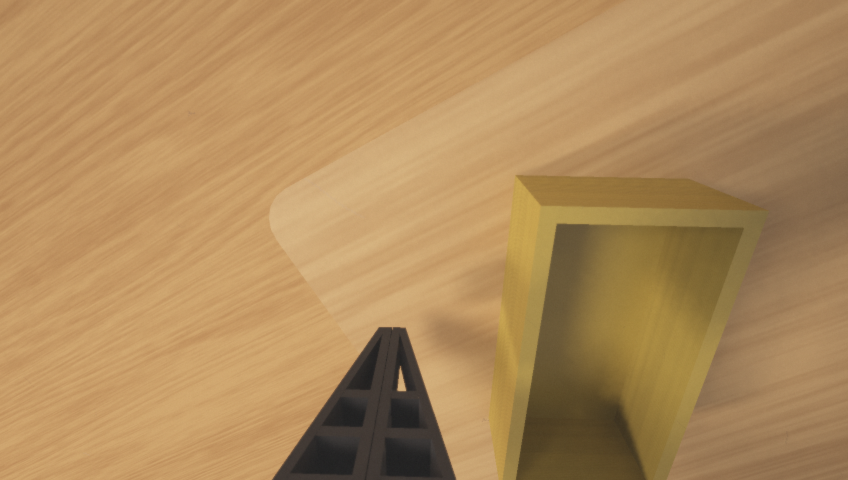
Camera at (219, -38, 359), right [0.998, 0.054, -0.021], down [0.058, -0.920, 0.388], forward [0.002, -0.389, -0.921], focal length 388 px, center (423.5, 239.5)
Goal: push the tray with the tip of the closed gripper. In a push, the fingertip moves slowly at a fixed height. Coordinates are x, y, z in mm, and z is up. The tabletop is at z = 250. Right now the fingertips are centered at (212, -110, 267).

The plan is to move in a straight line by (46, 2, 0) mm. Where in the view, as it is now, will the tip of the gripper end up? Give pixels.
(552, 345)

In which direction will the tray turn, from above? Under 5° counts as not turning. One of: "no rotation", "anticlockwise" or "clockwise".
no rotation
